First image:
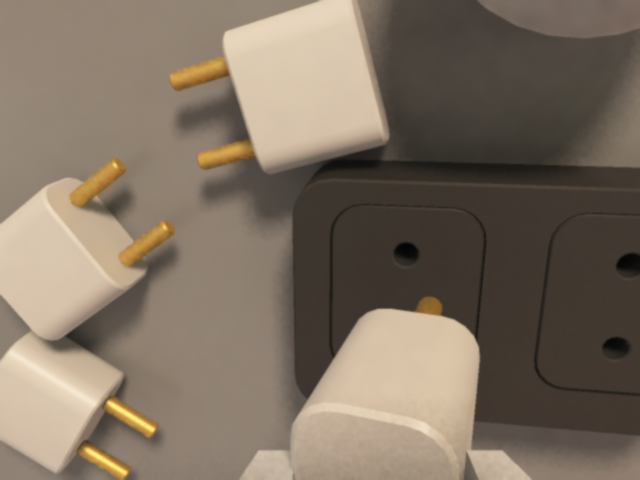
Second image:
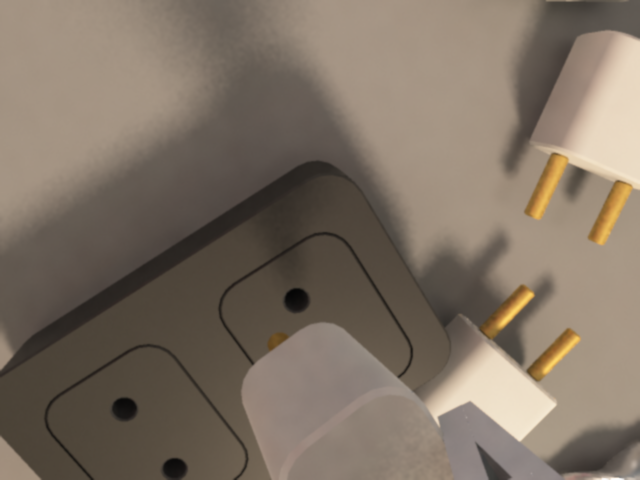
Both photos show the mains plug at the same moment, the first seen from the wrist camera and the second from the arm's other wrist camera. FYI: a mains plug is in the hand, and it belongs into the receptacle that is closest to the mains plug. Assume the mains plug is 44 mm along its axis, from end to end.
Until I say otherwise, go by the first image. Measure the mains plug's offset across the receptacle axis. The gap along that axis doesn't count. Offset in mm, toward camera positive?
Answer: -2 mm
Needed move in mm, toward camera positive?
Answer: 2 mm
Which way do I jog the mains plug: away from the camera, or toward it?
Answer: toward
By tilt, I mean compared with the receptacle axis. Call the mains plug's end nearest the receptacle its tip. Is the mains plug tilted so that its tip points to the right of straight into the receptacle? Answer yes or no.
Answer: yes
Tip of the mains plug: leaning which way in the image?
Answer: Right
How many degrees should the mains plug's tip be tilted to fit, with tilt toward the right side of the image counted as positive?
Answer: -10°
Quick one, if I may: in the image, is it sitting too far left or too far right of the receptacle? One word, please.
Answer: right
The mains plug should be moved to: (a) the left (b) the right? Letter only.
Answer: a
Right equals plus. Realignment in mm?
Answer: -5 mm
